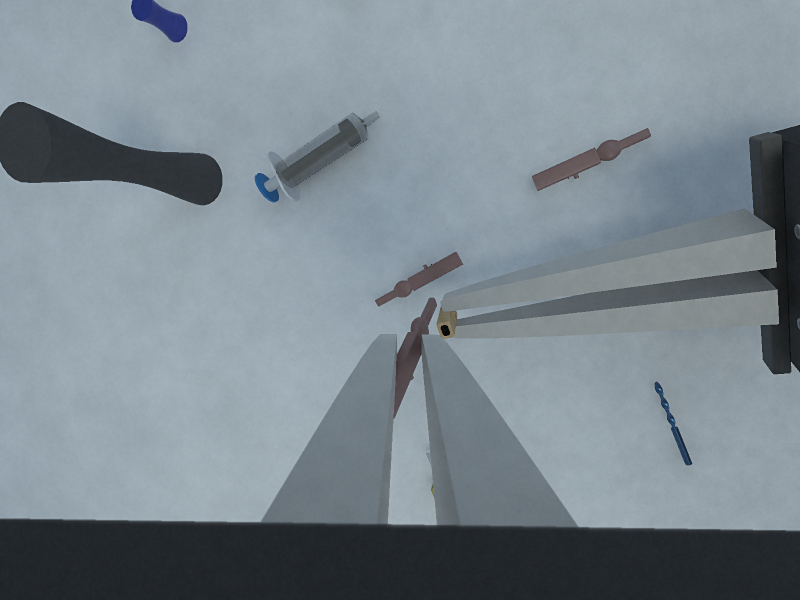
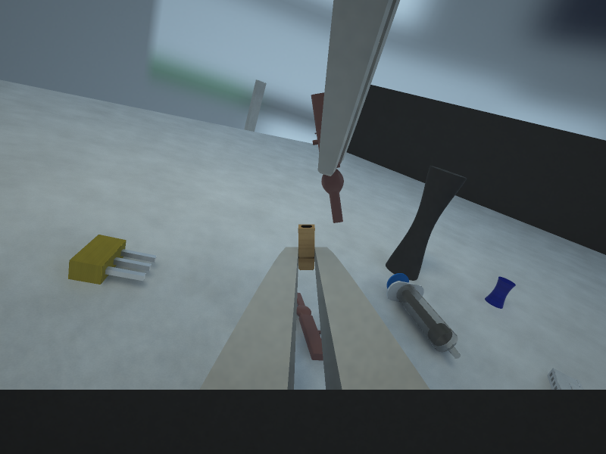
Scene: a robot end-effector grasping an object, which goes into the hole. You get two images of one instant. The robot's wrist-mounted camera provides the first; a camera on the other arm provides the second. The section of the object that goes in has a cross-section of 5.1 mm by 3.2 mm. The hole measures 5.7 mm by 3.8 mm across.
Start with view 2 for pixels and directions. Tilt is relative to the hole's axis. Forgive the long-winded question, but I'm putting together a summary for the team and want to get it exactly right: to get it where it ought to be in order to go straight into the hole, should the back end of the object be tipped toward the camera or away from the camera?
Toward
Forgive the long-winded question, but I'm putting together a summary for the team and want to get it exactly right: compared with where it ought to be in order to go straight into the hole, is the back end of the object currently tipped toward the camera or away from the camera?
Away
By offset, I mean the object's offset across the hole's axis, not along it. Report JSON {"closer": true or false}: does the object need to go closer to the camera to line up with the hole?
{"closer": true}
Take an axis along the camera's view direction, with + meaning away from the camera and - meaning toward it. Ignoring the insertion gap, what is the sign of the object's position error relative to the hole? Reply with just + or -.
+
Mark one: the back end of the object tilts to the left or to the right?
left
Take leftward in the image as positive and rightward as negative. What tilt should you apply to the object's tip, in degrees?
9.4°
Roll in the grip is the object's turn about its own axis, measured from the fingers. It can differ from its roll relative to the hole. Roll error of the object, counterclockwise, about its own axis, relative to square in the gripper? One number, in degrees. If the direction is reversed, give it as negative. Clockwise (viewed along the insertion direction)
20.4
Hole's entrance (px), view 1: [445, 330]
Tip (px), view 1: [433, 301]
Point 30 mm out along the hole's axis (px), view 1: [438, 365]
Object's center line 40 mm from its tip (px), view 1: [405, 362]
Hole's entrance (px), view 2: [306, 226]
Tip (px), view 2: [338, 222]
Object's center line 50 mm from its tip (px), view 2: [324, 121]
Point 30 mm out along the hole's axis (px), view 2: [306, 167]
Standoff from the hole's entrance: 2.1 mm
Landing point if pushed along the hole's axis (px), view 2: [337, 225]
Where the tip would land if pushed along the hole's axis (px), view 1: [433, 300]
